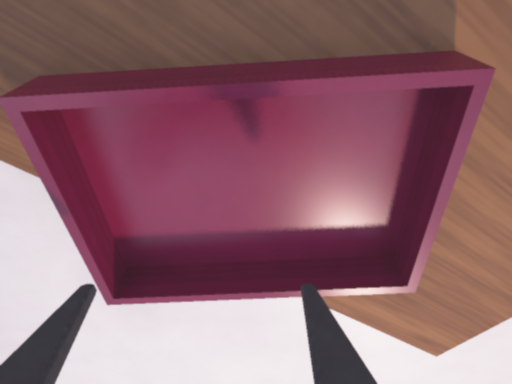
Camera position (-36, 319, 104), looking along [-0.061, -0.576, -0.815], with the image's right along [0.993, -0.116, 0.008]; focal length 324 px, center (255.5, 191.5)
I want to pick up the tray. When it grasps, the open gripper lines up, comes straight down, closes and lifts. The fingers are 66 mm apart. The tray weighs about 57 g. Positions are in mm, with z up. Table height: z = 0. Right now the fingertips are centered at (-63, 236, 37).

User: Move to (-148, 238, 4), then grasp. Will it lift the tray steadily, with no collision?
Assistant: No
